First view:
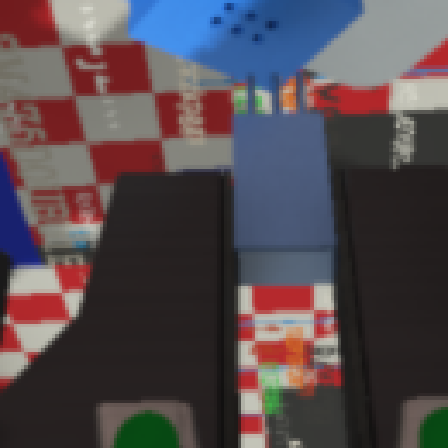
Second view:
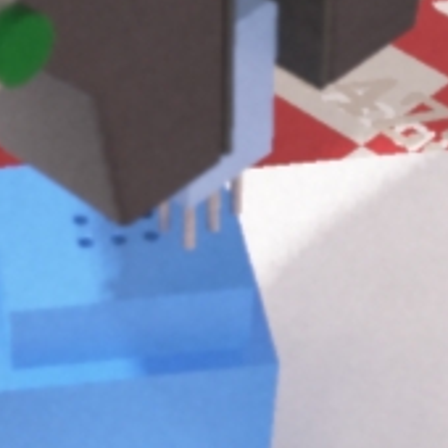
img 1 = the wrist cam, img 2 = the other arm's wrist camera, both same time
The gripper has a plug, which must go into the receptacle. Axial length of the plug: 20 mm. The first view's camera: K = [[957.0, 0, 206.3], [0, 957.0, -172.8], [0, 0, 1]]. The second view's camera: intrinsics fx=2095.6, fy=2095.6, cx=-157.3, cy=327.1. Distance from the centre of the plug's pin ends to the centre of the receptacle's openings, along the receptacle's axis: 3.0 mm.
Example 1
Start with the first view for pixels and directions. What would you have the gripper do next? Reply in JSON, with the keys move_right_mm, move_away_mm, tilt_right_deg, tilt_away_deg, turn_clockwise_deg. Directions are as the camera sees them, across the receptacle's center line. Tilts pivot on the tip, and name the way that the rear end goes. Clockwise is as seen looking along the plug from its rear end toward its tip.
{"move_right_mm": -2.7, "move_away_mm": -6.1, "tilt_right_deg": 1, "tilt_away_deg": 2, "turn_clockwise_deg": 36}

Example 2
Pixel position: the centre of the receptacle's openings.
(244,23)

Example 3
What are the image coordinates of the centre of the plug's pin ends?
(275,84)

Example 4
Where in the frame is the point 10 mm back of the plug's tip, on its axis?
(280,169)

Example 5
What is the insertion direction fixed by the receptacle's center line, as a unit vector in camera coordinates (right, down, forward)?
[-0.01, -0.62, 0.79]

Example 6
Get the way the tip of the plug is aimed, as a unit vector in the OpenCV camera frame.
[0.01, -0.59, 0.81]

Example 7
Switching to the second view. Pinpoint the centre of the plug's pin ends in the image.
(200,219)

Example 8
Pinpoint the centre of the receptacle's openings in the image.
(116,226)

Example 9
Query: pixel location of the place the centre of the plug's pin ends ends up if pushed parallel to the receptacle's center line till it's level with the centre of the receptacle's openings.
(198,248)

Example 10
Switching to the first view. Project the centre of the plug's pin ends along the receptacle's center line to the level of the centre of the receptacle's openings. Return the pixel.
(273,60)

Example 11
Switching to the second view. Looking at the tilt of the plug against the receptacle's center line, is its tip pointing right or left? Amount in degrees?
2 deg right
